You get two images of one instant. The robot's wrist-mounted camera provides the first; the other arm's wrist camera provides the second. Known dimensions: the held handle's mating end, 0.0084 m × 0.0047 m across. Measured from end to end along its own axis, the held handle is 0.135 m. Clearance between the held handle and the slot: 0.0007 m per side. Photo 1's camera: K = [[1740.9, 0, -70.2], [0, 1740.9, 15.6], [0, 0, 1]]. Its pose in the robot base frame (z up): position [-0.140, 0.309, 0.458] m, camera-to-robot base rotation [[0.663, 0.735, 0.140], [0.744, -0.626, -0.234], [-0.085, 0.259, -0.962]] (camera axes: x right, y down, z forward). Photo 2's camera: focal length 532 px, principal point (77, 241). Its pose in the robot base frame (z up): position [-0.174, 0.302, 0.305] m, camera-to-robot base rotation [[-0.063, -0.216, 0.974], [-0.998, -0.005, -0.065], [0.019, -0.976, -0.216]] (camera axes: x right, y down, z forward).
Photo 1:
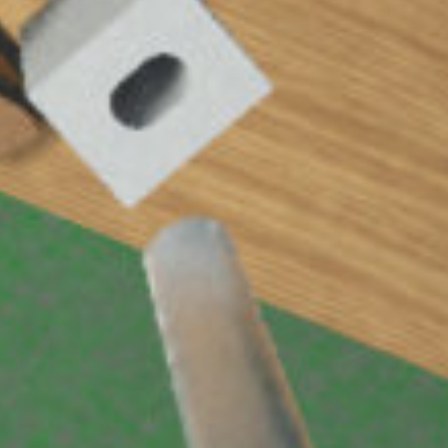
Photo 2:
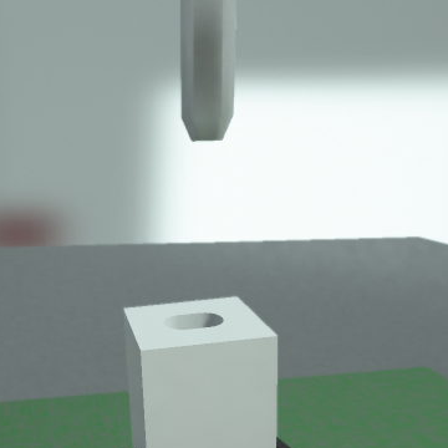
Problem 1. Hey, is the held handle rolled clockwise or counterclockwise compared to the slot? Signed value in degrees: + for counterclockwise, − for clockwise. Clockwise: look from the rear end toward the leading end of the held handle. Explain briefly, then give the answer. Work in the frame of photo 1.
Across its leading end, its midline runs from (158, 246) to (207, 224)
Matched to the slot, that would run from (162, 251) to (203, 219)
So it's rolled about 16° clockwise
Final answer: -16
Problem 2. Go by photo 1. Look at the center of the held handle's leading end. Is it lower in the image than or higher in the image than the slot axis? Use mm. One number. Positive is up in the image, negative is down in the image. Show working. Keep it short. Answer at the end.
Leading end at (182, 235), slot at (150, 91)
Gap along the axis ≈ 28.9 mm
Pushed straight in, it lands at (152, 159)
Its miss has a component of 67.5 px down in the image
Scale that way ≈ 8.79 px/mm
Offset = 67.5 / 8.79 = 7.7 mm
Final answer: -7.7
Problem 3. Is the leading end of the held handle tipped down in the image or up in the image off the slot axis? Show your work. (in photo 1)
Leading end at (182, 235)
30 mm back along its center line: (224, 370)
If it were straight, that would be at (227, 348)
The difference has a component of 21.9 px down in the image
At about 12.21 px/mm, that's 21.9 / 12.21 = 1.8 mm
Its rear end leans asin(1.8 / 30) = 3° that way, so its leading end points up in the image
Final answer: Up
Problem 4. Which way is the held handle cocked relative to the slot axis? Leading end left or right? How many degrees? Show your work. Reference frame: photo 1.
Leading end at (182, 235)
30 mm back along its center line: (224, 370)
If it were straight, that would be at (227, 348)
The difference has a component of 2.2 px left
At about 12.87 px/mm, that's 2.2 / 12.87 = 0.2 mm
Its rear end leans asin(0.2 / 30) = 0° that way
Final answer: 0 degrees
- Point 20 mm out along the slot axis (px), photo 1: (169, 134)
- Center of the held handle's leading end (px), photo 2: (206, 140)
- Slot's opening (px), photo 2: (193, 320)
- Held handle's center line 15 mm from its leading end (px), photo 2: (207, 44)
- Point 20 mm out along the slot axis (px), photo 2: (190, 203)
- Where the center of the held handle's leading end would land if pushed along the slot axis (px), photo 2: (210, 304)
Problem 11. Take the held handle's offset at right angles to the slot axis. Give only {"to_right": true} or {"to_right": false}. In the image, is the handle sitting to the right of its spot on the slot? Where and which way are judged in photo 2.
{"to_right": true}
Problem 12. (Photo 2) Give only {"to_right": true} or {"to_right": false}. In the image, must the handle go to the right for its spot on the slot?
{"to_right": false}
